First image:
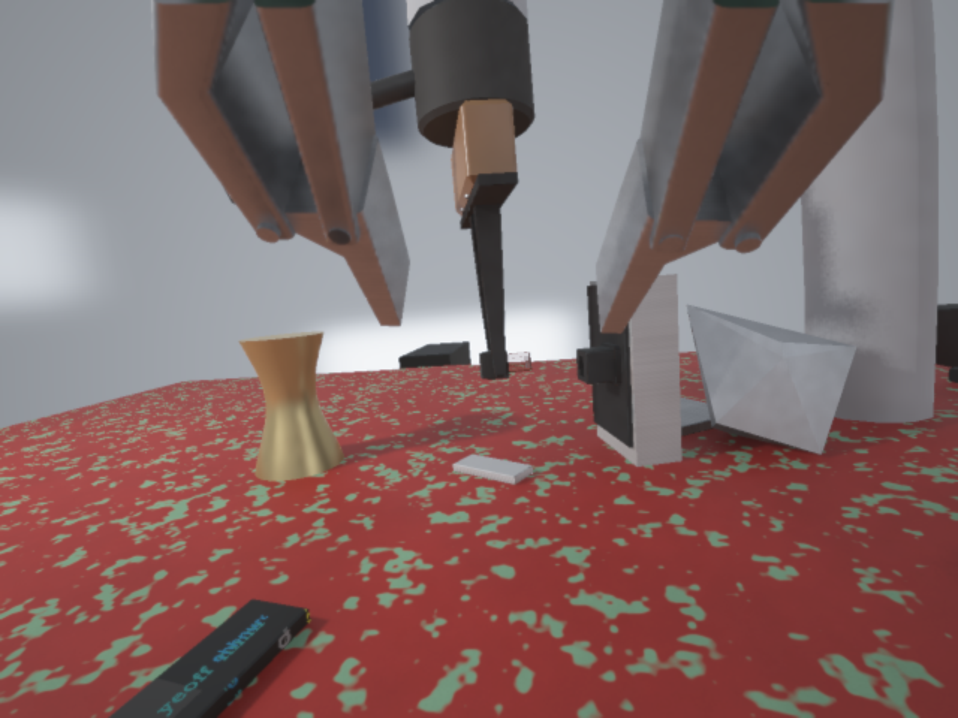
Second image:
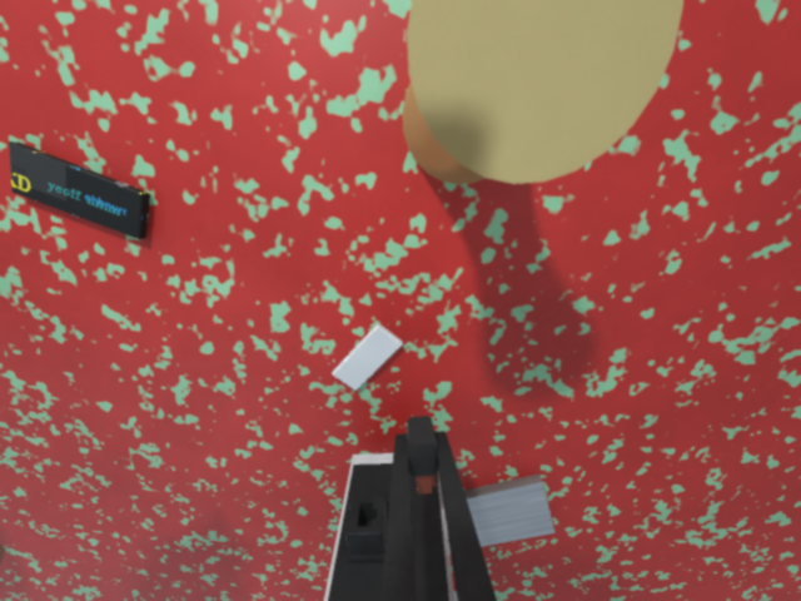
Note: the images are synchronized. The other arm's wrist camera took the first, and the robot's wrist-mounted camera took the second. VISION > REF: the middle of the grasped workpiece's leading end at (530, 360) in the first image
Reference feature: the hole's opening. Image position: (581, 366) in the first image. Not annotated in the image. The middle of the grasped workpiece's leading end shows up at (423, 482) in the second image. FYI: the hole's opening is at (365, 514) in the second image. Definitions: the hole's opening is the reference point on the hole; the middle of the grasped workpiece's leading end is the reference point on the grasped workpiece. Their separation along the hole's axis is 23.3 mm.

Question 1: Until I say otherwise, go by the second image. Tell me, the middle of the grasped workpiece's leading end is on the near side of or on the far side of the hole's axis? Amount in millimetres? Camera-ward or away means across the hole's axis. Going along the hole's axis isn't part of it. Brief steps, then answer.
The second image: tip at (423, 482), hole at (365, 514)
The first image: tip at (530, 360), hole at (581, 366)
Let g be the gap along the axis, d the offset away from the second image's camera, and s the offset to the right in the second image
s ≈ 29.6 mm
In the second image it looks 5.3 mm out along the axis: 0.57 g + 0.81 d - 0.11 s = 5.3
In the first image it looks 31.4 mm out along the axis: 0.95 g + 0.01 d + 0.32 s = 31.4
Solving: g = 23.1 mm, d = -5.7 mm
=> 5.7 mm to the near side
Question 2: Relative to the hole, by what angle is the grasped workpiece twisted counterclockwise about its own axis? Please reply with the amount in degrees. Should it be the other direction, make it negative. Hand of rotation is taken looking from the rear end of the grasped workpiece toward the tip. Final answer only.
3
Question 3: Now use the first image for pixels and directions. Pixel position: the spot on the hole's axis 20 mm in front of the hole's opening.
(548, 369)
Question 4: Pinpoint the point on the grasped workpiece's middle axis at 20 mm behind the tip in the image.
(499, 364)
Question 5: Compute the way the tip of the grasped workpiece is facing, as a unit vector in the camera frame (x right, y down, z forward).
[0.99, -0.10, 0.11]
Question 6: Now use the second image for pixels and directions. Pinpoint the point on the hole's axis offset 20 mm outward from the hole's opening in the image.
(361, 486)
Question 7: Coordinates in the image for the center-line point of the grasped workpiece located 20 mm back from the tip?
(421, 450)
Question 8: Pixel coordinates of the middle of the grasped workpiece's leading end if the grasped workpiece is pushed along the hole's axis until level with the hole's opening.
(425, 515)
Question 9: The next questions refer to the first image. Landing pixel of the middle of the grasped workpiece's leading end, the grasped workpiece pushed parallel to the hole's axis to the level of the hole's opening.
(565, 357)
